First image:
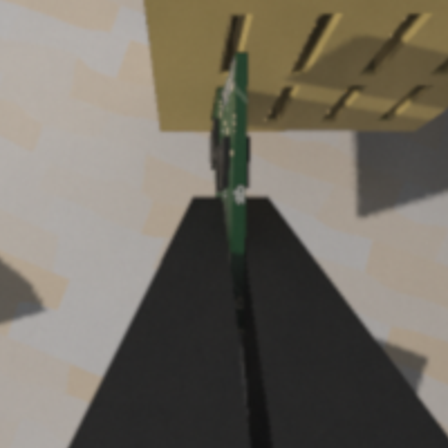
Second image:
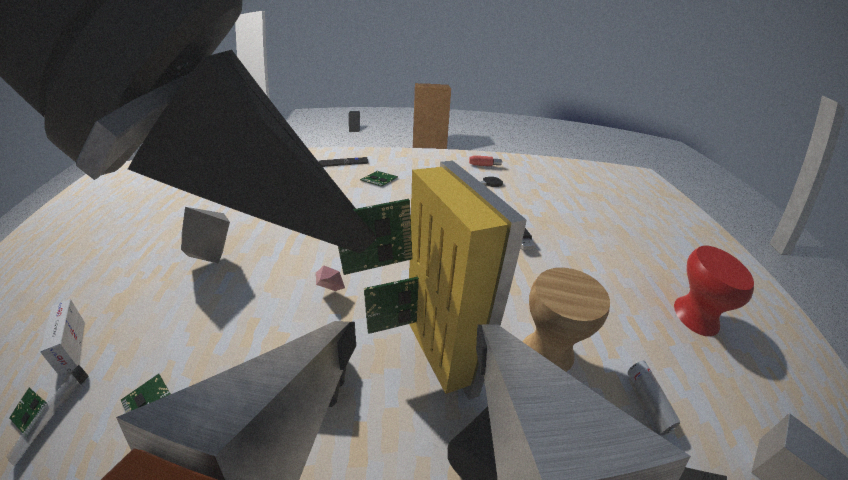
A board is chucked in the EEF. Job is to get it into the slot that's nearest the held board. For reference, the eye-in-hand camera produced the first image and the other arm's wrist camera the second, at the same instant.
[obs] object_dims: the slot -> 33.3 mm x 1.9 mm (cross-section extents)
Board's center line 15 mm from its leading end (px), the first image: [231, 177]
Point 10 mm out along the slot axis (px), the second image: [399, 238]

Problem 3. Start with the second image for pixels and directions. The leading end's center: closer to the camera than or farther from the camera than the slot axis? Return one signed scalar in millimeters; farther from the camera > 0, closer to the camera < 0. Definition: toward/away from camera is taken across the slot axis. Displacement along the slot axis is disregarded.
-2

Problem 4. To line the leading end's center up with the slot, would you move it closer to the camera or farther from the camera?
Farther

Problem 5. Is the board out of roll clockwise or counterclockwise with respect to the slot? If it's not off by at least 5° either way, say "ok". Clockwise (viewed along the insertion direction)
ok
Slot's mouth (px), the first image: [233, 49]

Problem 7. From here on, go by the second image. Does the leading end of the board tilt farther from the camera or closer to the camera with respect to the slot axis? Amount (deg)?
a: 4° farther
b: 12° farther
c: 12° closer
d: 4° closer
d

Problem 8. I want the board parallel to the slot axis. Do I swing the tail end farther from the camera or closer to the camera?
Closer
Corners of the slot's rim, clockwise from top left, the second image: [420, 203], [421, 204], [419, 264], [417, 262]

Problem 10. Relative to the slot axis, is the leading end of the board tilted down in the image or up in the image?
Up

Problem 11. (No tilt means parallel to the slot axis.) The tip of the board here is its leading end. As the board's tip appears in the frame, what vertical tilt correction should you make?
Tip tilted down

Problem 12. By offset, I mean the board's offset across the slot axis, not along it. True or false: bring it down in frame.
True

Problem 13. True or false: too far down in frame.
False
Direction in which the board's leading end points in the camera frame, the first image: [0.04, -0.99, 0.15]
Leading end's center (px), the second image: [410, 230]
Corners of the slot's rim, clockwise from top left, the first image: [232, 16], [247, 15], [233, 75], [221, 75]
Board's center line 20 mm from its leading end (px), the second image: [369, 239]
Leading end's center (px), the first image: [234, 72]
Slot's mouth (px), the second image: [419, 235]
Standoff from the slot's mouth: 4 mm
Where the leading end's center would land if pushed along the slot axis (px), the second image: [419, 228]
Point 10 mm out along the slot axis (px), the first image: [234, 115]
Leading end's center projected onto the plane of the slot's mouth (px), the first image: [233, 42]
